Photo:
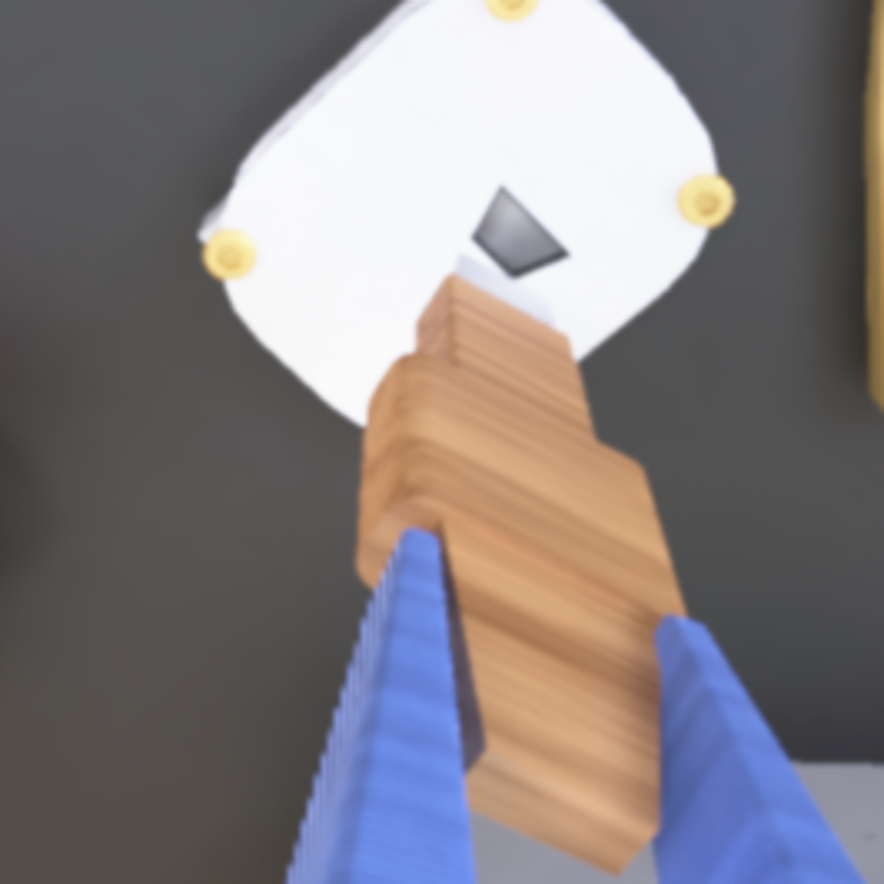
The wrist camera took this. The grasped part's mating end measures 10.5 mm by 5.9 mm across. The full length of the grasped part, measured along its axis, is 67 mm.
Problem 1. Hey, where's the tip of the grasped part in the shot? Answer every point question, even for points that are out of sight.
(488, 297)
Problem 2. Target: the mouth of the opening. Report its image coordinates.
(514, 240)
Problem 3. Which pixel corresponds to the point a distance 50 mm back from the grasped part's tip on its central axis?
(528, 618)
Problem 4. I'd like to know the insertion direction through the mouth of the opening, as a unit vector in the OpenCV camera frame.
[0.03, -0.39, 0.92]
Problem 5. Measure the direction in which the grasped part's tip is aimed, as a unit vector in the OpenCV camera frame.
[0.03, -0.39, 0.92]
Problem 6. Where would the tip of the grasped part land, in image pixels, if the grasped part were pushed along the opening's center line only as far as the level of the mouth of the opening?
(478, 221)
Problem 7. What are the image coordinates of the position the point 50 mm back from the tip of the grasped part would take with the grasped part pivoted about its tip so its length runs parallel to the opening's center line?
(528, 618)
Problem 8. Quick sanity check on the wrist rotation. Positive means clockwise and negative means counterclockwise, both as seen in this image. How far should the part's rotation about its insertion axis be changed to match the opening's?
16°
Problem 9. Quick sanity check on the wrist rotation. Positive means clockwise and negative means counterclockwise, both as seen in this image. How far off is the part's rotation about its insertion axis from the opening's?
-16°
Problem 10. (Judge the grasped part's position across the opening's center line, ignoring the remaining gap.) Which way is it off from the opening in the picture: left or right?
Left
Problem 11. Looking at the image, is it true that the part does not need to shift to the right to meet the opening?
No
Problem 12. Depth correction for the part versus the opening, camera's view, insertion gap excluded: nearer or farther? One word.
farther
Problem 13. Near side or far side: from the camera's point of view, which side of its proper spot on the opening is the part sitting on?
Near side
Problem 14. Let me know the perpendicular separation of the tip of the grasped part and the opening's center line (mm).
4.6 mm
